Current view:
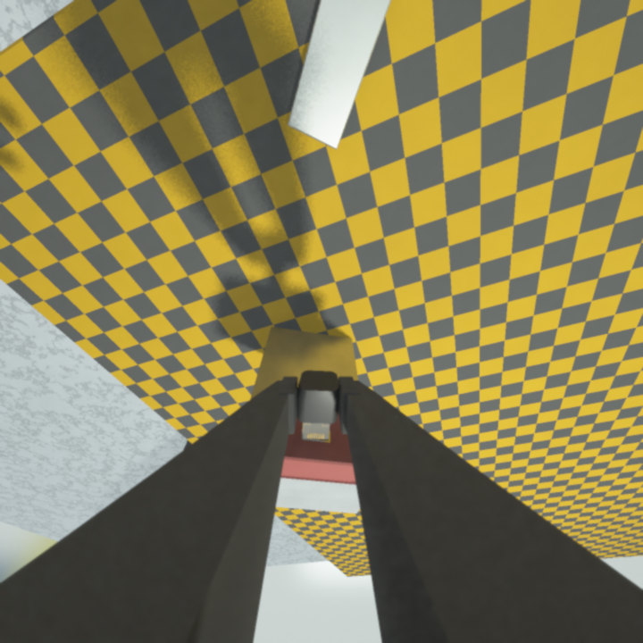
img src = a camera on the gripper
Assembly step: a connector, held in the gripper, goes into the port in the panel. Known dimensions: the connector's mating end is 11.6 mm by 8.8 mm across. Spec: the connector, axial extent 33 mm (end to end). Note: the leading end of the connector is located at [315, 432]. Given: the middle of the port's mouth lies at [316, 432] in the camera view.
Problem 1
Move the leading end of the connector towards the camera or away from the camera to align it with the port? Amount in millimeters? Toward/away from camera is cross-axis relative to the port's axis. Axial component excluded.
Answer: away, 2.2 mm

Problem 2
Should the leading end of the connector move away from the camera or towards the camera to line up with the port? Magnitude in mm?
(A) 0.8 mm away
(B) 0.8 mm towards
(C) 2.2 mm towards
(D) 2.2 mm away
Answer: D

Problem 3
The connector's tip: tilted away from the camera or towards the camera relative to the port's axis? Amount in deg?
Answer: towards, 2.9 degrees

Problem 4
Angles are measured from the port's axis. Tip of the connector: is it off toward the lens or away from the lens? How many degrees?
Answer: Toward the lens, 2.9°

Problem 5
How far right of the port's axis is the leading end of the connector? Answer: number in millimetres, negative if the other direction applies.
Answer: -0.1
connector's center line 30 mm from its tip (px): [318, 386]
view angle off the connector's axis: 36.2 degrees
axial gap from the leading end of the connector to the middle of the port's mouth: 3.0 mm
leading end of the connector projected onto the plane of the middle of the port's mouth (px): [314, 436]
